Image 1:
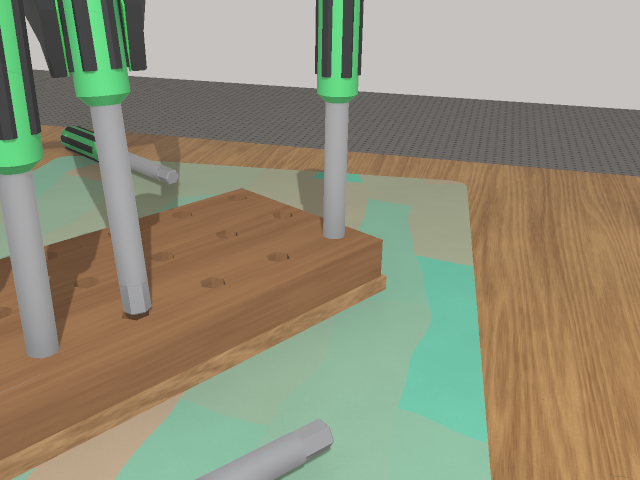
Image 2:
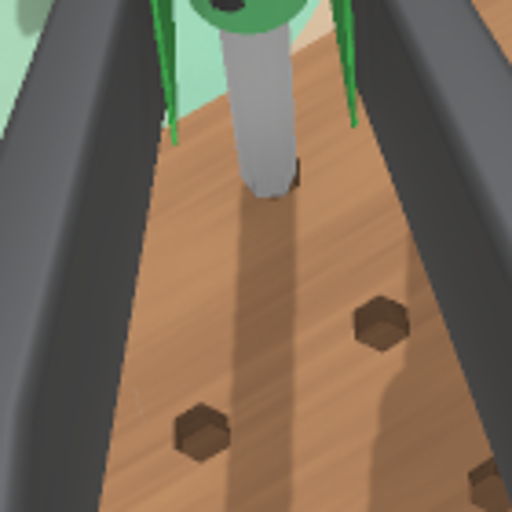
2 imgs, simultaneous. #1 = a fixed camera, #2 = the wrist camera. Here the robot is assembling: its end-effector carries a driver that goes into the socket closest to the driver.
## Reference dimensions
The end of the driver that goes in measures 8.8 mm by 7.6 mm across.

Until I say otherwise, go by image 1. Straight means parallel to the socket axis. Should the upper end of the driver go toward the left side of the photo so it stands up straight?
No
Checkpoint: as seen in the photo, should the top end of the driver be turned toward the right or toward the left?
right
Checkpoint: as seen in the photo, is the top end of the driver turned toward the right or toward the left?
left
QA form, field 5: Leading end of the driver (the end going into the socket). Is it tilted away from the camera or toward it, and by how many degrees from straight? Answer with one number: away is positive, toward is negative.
-7.7°
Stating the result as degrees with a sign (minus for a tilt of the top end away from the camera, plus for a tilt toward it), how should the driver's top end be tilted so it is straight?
+7.7°
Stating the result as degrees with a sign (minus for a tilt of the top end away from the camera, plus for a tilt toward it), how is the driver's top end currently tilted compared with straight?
-7.7°
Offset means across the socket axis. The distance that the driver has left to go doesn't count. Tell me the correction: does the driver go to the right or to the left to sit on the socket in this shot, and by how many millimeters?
To the left, 0.7 millimeters
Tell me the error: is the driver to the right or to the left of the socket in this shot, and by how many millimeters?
To the right, 0.7 millimeters
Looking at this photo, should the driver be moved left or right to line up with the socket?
It should be moved left.
